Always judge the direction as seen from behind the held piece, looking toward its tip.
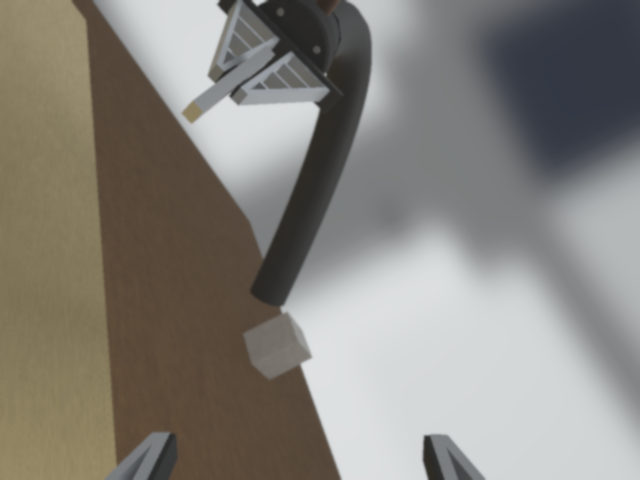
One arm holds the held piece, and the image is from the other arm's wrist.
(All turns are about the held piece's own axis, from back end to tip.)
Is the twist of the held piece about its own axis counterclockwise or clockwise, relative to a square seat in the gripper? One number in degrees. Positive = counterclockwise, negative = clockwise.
5
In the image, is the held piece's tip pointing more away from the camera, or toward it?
toward
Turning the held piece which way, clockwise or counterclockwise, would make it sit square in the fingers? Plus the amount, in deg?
clockwise, 5°
